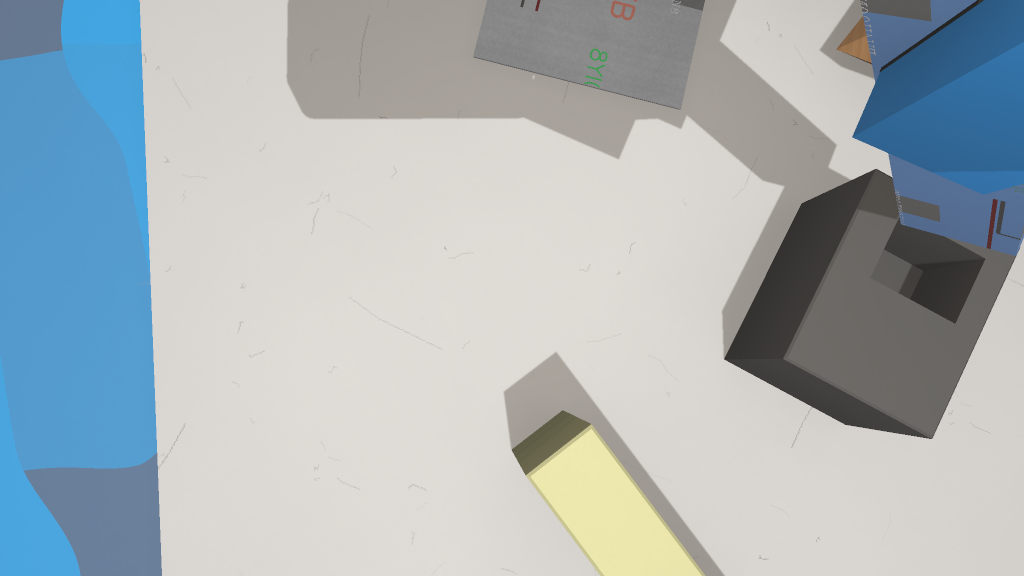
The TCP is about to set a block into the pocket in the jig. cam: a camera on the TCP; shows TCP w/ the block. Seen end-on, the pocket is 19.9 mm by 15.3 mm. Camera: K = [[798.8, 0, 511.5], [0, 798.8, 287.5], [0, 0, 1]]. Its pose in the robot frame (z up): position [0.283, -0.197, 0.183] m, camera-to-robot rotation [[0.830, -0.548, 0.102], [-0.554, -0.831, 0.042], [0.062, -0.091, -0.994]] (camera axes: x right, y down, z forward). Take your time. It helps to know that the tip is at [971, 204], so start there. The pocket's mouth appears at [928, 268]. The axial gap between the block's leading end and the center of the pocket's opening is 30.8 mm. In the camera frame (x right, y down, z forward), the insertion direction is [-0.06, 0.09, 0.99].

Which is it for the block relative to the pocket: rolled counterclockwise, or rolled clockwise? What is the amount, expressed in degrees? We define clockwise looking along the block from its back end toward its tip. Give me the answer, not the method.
counterclockwise, 3°
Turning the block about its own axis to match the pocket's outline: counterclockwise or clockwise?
clockwise
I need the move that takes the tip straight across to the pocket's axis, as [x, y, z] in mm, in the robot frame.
[4.8, -11.8, 0.0]
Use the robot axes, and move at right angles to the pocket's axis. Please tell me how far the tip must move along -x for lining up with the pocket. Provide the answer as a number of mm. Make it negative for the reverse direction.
-5
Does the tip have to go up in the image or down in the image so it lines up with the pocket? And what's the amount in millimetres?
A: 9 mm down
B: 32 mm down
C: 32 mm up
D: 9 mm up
A
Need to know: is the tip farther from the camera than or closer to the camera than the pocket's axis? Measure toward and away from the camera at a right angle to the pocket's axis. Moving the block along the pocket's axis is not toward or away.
closer
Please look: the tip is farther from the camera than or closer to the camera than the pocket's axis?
closer
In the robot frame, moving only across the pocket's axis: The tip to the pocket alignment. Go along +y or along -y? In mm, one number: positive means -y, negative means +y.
12
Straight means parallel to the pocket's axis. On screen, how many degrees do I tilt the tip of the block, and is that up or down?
16°, up
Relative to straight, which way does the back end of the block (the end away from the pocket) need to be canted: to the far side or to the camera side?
Far side
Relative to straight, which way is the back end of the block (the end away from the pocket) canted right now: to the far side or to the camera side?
Camera side
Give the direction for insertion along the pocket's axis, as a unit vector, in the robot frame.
[0.00, 0.00, -1.00]
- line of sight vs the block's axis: 19°
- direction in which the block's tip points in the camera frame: [0.47, 0.23, 0.85]
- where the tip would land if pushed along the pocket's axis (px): [876, 233]
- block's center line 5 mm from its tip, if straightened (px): [991, 198]
